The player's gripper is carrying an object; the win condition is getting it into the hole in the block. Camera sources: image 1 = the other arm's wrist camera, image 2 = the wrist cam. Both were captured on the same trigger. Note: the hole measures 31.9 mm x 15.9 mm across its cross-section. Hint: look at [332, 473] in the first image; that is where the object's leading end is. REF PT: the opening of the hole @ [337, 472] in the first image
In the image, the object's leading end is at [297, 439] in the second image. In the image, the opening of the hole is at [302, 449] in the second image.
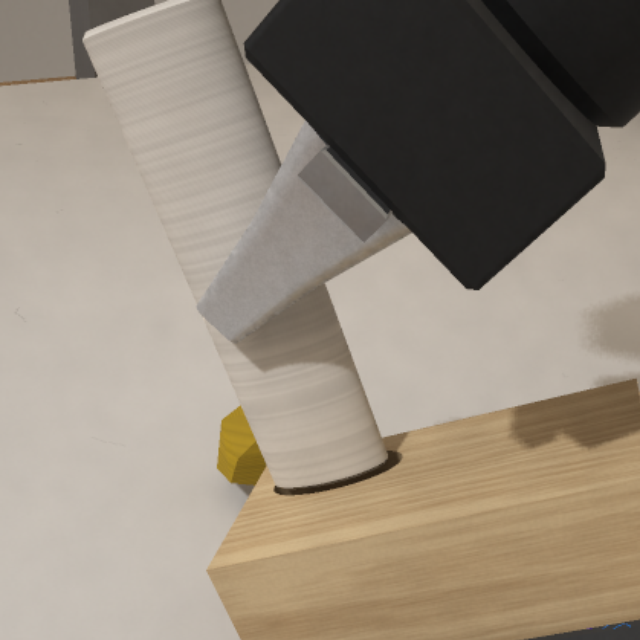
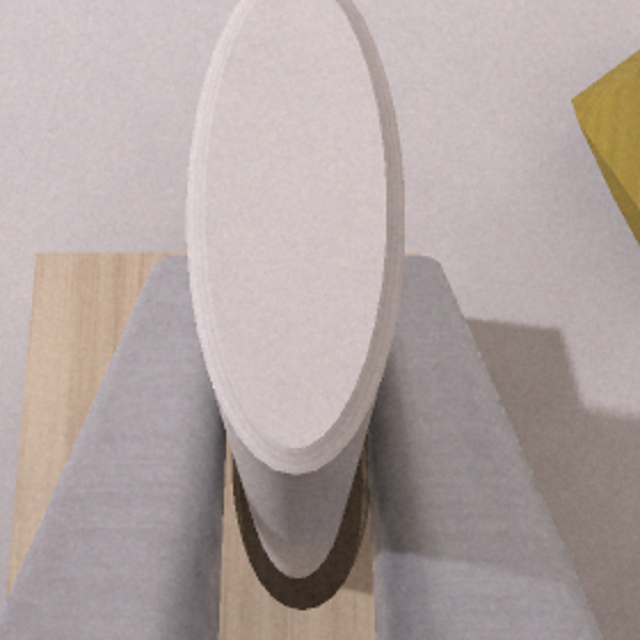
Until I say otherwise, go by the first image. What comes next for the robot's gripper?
It's lined up and straight, so push it straight in.
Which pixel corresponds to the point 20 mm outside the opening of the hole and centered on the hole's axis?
[306, 395]
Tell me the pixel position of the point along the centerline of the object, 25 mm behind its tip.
[293, 376]
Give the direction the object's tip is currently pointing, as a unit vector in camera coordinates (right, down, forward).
[0.29, 0.86, 0.42]
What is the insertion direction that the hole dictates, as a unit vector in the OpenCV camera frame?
[0.29, 0.86, 0.42]
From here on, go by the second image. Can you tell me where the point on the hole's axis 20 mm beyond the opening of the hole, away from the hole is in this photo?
[302, 422]
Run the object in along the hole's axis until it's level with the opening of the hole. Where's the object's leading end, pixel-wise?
[297, 440]
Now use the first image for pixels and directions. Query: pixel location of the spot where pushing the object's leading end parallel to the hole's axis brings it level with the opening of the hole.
[332, 474]
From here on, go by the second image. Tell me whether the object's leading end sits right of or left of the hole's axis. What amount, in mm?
0.5 mm left
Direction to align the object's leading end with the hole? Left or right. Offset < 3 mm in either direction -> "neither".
neither
